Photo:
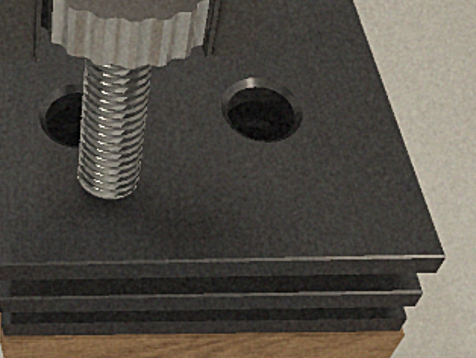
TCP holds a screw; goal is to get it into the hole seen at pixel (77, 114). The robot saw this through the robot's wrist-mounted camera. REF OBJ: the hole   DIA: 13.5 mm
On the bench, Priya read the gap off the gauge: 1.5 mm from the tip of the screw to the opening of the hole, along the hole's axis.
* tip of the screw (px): [107, 178]
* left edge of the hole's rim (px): [45, 115]
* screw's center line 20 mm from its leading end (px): [115, 98]
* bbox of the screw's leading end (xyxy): [78, 157, 137, 200]
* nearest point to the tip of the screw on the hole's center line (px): [77, 110]
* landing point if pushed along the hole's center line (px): [107, 182]
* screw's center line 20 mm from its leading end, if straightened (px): [108, 118]

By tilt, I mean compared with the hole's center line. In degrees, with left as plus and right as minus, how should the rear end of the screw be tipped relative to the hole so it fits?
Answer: +3.8°

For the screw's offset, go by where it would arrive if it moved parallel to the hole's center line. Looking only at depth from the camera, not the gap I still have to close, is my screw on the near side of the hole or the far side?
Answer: It's on the near side.

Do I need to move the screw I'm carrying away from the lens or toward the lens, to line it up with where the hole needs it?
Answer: I need to move it away from the lens.

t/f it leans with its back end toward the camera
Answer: false

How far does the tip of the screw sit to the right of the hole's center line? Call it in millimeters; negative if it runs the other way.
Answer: 5.9
